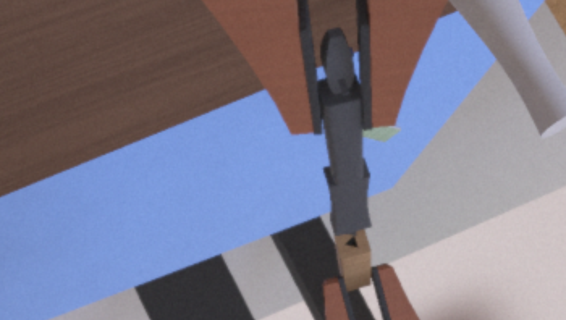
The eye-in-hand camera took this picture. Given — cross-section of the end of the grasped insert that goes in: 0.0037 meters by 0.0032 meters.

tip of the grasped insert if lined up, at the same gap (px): [351, 231]
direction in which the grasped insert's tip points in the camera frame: [0.05, 0.39, 0.92]
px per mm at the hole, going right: 3.3

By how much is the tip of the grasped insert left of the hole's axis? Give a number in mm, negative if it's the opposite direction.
0.0
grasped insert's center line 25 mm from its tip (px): [347, 185]
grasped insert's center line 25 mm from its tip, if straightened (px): [348, 197]
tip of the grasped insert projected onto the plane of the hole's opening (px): [352, 242]

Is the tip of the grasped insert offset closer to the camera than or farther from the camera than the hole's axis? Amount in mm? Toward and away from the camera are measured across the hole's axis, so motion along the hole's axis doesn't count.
0.2 mm closer
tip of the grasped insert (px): [351, 231]

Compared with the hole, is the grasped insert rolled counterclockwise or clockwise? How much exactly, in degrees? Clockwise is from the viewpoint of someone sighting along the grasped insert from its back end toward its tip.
Unclear from this view: somewhere between 24° clockwise and 10° counterclockwise. A closer look or another angle would help.
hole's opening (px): [352, 242]

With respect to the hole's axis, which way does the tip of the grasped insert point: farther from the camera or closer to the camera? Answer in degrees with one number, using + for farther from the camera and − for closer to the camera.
-8

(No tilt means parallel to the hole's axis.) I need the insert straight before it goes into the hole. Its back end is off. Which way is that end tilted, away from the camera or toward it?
Away from the camera.

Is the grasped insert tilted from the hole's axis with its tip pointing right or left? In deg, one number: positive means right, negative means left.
0
